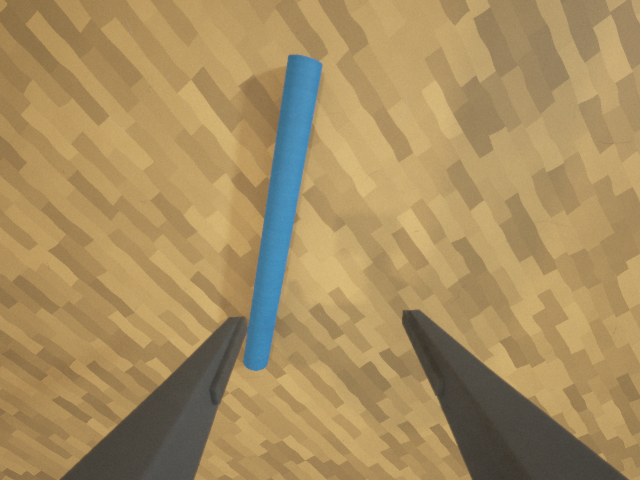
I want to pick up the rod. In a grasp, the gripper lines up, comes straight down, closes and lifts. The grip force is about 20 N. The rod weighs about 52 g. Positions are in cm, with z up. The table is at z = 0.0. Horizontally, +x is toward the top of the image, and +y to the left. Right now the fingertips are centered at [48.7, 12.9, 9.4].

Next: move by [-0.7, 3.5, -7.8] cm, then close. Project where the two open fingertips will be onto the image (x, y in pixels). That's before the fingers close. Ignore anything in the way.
[221, 259] and [312, 255]

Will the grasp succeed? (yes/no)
no

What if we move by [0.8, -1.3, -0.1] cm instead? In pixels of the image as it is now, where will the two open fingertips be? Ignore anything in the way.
[281, 303] and [437, 297]

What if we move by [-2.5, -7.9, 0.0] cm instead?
[443, 373] and [586, 368]

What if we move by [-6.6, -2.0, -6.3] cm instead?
[307, 349] and [396, 346]

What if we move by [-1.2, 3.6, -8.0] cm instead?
[221, 264] and [310, 261]

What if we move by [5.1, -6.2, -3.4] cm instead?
[396, 175] and [532, 169]

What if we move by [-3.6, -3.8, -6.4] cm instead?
[335, 309] and [428, 306]

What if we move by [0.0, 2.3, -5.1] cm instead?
[226, 266] and [333, 262]

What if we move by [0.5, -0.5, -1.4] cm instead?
[265, 291] and [405, 285]
